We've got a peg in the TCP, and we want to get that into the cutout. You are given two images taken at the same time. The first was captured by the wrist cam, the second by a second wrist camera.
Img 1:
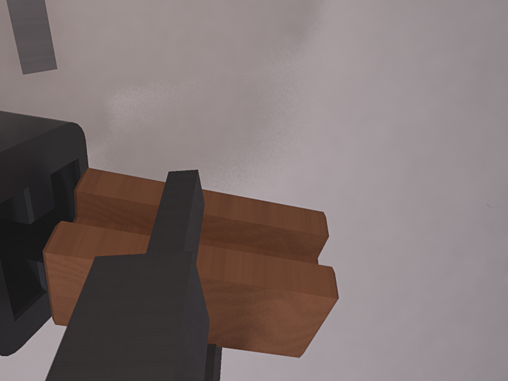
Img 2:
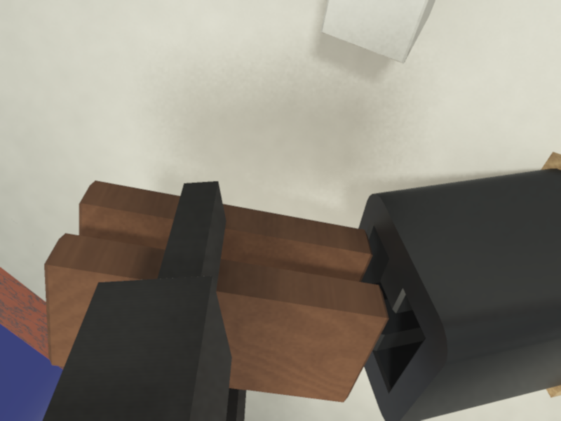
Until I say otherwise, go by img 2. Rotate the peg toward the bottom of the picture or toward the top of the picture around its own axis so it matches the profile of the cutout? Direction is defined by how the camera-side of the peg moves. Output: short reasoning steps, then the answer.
Across its tip, its midline runs from (341, 349) to (377, 272)
Matched to the cutout, that would run from (340, 338) to (379, 284)
So it's rolled about 14° toward the top of the picture
So: Down
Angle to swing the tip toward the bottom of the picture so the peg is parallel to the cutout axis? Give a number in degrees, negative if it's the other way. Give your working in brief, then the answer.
Tip at (358, 313)
50 mm back along its center line: (190, 287)
If it were straight, that would be at (189, 346)
The difference has a component of 58.0 px toward the top of the picture
At about 3.63 px/mm, that's 58.0 / 3.63 = 16.0 mm
Its rear end leans asin(16.0 / 50) = 19° that way, so its tip points toward the bottom of the picture
So: -19
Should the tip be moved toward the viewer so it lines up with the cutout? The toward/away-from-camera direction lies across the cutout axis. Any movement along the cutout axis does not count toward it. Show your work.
Img 2: tip at (358, 313), cutout at (380, 307)
Img 1: tip at (68, 244), cutout at (48, 234)
Let g be the gap along the axis, d the offset away from img 2's camera, and s the offset downward in img 2
s ≈ 0.5 mm
In img 2 it looks 6.6 mm out along the axis: 0.93 g + 0.36 d = 6.6
In img 1 it looks 1.7 mm across the axis (down is positive): -0.97 d + 0.23 s = 1.7
Solving: g = 7.7 mm, d = -1.6 mm
So: No
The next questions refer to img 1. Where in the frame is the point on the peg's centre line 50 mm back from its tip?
(221, 269)
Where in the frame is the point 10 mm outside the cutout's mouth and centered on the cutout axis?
(76, 240)
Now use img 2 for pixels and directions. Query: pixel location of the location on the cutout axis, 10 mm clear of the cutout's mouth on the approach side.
(349, 314)
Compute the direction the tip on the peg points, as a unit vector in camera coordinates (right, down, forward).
[0.97, 0.18, 0.15]
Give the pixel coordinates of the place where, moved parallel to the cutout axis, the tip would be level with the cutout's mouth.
(382, 309)
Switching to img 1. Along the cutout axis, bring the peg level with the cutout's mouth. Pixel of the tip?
(46, 239)
